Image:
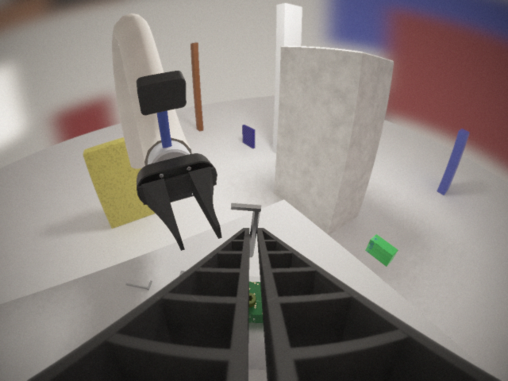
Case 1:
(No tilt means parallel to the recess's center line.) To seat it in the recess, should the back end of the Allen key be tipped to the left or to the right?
left
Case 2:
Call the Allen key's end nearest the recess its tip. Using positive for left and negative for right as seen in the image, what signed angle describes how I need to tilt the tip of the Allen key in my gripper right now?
-5°
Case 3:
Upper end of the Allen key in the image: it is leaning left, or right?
right
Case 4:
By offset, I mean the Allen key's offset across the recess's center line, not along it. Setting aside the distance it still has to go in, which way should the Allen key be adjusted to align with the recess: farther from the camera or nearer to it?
Nearer
